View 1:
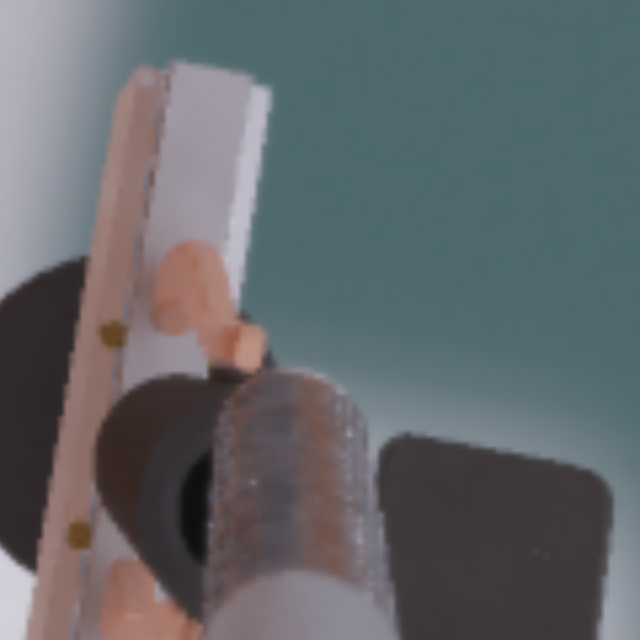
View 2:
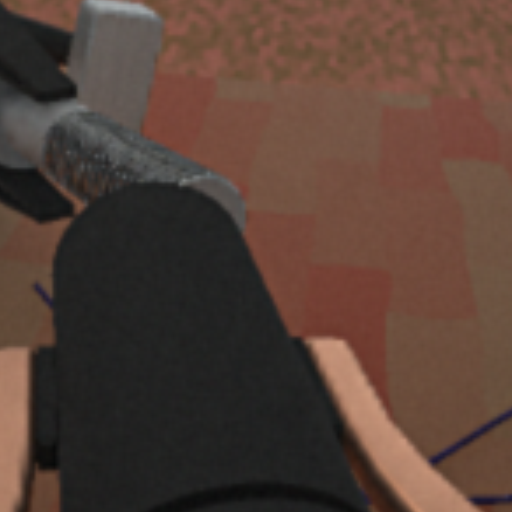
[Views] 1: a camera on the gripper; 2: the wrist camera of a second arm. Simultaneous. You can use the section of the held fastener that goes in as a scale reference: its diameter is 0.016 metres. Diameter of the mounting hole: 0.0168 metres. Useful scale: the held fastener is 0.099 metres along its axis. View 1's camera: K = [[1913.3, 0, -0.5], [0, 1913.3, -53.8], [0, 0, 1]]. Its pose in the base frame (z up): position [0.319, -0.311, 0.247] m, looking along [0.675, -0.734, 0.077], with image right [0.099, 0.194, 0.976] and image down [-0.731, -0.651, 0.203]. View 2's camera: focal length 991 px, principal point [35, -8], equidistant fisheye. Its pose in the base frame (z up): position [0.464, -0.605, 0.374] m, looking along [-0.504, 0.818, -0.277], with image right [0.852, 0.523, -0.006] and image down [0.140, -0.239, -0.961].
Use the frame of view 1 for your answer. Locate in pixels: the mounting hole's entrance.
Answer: [254, 513]
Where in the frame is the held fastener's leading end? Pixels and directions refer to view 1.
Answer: [291, 437]
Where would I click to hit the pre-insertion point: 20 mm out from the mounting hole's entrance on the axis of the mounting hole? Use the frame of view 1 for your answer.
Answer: [284, 533]
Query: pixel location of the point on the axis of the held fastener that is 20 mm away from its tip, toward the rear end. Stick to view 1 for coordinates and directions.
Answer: [294, 512]
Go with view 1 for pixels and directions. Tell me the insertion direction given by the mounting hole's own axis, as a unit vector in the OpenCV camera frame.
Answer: [-0.02, 0.19, 0.98]
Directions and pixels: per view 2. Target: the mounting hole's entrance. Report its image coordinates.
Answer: [150, 272]
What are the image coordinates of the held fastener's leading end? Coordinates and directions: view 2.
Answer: [202, 226]
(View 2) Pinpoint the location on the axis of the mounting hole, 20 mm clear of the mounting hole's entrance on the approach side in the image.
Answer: [136, 213]
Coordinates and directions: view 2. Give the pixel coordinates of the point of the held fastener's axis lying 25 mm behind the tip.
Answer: [134, 184]
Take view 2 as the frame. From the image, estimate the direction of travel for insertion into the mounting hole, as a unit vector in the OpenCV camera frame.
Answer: [0.00, 0.18, -0.98]
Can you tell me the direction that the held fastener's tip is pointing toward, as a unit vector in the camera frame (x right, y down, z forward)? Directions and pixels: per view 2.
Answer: [0.31, 0.07, -0.95]
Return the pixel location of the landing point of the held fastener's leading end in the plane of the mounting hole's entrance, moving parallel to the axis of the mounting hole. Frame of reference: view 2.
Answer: [219, 268]
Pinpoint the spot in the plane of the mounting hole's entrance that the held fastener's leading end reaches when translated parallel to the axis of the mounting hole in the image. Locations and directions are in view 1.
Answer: [270, 430]
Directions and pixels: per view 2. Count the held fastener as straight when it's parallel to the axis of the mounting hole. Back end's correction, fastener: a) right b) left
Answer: a
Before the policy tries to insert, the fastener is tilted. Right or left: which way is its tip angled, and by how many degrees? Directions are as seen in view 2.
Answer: Right, 19 degrees
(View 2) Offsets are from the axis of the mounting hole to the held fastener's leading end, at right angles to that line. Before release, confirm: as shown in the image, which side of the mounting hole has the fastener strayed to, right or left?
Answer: Right
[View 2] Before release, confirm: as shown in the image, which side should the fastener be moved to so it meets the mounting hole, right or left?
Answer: Left
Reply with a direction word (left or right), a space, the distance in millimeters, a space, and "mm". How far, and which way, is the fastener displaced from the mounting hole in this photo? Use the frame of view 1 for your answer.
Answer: right 2.0 mm
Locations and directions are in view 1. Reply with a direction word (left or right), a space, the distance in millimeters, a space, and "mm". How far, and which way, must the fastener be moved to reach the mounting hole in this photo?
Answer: left 2.0 mm
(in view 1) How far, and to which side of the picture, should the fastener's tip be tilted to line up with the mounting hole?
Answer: 9° to the left
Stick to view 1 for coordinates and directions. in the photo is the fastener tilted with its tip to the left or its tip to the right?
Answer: right
